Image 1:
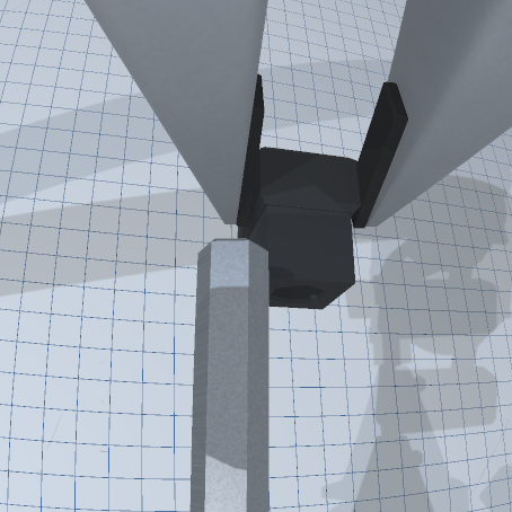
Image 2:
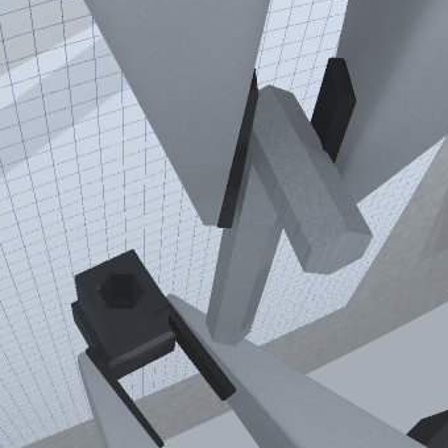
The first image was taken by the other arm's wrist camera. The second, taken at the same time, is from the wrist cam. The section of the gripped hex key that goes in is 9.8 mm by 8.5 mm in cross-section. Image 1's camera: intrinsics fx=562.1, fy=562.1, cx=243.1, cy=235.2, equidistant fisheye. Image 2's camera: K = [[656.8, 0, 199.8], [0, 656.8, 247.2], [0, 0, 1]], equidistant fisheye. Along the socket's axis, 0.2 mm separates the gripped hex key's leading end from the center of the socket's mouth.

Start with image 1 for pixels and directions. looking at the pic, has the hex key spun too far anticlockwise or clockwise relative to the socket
clockwise
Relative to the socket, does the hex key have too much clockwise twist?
Yes.
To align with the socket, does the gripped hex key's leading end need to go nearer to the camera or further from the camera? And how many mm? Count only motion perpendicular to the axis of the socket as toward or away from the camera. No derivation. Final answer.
Further, 22.7 mm
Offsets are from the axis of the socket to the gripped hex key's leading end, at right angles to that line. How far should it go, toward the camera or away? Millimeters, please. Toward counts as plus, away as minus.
-22.7 mm
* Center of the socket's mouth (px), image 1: (297, 294)
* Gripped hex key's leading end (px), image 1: (233, 248)
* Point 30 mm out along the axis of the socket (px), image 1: (300, 468)
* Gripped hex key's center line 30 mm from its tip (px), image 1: (229, 471)
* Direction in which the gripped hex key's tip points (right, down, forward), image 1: [0.01, -0.92, 0.39]
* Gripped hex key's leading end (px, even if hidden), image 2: (227, 328)
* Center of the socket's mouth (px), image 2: (121, 289)
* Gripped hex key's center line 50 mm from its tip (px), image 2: (265, 178)
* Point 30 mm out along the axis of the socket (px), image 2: (118, 207)
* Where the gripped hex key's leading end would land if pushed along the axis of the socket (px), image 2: (227, 328)
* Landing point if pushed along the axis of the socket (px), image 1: (233, 247)
